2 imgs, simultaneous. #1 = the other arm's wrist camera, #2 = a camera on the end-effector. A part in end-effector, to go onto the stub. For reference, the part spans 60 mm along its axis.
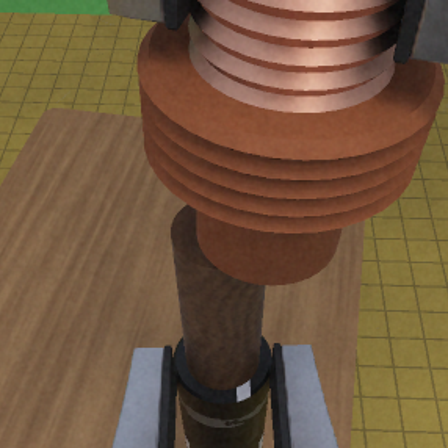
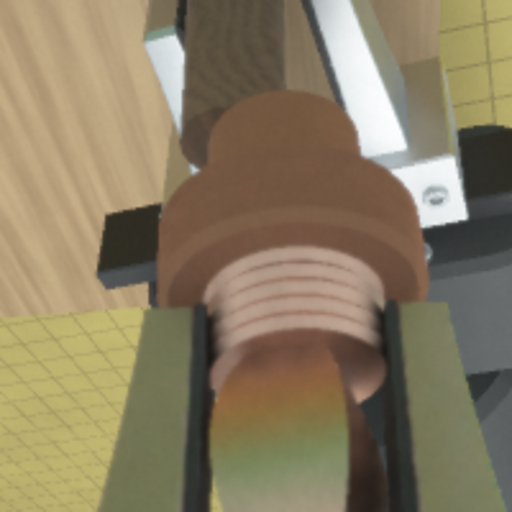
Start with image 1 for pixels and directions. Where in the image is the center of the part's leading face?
(267, 233)
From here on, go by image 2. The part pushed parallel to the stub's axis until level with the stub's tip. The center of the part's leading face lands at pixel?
(284, 141)
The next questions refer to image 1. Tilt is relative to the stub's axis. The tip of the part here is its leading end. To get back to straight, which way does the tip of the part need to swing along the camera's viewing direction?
Away from the camera
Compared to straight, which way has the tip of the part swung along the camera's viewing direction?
Toward the camera
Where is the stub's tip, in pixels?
(220, 230)
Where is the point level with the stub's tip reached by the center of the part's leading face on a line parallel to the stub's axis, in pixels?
(266, 237)
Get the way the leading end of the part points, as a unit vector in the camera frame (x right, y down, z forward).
[-0.03, 0.53, 0.84]
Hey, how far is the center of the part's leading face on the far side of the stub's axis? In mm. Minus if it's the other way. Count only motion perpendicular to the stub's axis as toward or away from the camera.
-1
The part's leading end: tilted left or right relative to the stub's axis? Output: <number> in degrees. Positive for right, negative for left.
-3
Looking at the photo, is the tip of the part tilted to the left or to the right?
To the left.
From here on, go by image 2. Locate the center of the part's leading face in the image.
(284, 146)
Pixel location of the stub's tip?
(233, 144)
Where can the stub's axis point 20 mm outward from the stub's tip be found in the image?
(231, 265)
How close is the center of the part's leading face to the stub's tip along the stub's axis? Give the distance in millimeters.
1 mm
